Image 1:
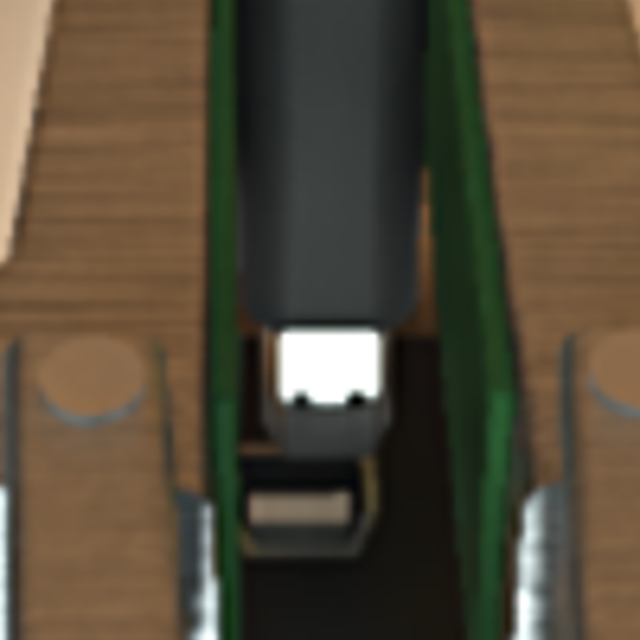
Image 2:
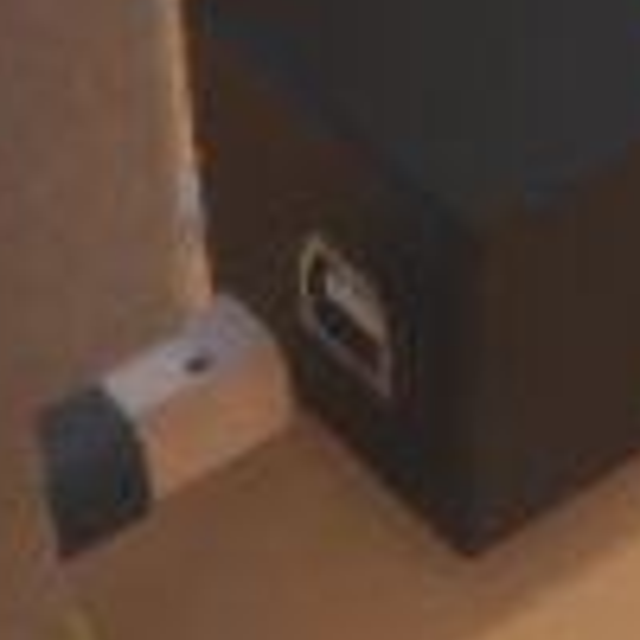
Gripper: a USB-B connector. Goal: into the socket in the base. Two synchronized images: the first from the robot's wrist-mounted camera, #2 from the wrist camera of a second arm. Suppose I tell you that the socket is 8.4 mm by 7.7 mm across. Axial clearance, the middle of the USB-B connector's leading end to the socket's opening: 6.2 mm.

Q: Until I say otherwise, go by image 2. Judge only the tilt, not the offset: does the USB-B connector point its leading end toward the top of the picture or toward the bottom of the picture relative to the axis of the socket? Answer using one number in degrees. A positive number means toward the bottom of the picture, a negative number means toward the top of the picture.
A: 0
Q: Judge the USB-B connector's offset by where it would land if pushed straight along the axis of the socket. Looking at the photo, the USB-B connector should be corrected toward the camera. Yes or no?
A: Yes
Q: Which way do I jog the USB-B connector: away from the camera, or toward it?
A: toward
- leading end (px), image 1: [326, 416]
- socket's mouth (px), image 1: [300, 499]
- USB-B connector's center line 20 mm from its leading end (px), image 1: [328, 182]
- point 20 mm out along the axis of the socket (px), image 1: [301, 273]
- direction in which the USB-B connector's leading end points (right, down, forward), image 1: [0.01, 0.86, 0.52]
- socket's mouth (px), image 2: [344, 311]
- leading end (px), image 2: [257, 351]
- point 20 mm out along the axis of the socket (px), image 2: [95, 446]
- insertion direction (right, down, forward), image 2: [0.81, -0.47, 0.36]
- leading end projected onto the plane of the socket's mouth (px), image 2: [330, 311]
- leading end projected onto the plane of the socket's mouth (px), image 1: [325, 483]
